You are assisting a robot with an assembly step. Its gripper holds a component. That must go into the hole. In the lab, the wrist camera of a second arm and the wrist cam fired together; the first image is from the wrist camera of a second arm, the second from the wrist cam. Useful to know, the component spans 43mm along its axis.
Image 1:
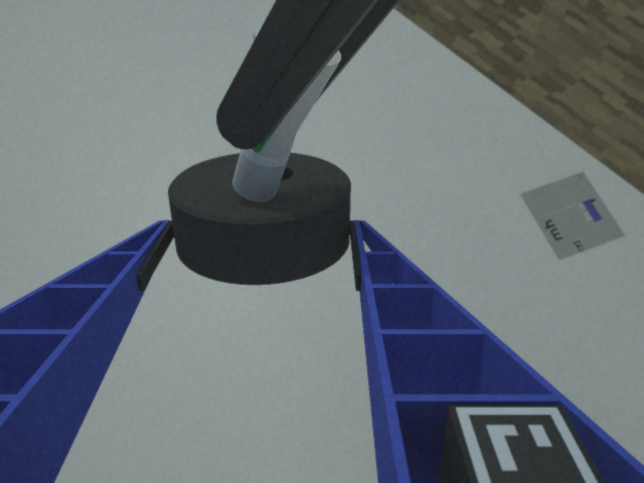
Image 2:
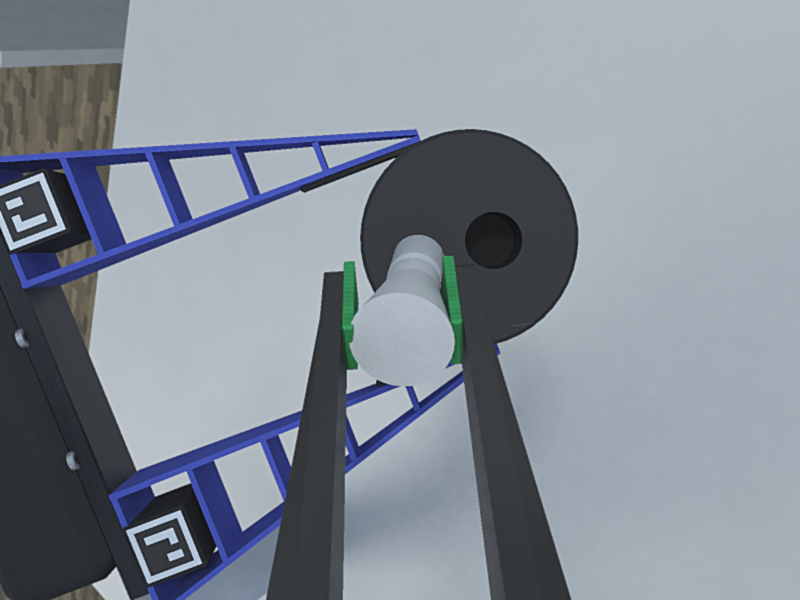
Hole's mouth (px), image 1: (270, 173)
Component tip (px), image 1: (254, 188)
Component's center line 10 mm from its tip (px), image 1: (263, 159)
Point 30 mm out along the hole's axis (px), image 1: (265, 74)
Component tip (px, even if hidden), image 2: (418, 257)
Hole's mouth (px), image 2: (493, 240)
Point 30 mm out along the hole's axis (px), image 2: (505, 240)
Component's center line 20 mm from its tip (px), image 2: (411, 292)
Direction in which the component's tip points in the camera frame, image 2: [0.10, -0.43, 0.90]
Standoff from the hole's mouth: 3.0 mm
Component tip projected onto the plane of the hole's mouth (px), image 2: (418, 257)
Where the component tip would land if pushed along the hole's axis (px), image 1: (254, 198)
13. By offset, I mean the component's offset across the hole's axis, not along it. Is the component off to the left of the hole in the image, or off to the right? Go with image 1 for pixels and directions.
It's off to the left.
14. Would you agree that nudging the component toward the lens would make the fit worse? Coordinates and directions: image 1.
Yes
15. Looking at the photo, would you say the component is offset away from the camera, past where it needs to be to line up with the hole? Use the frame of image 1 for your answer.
No
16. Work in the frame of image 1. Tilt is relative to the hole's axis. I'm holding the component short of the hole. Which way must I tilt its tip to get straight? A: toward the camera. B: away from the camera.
A
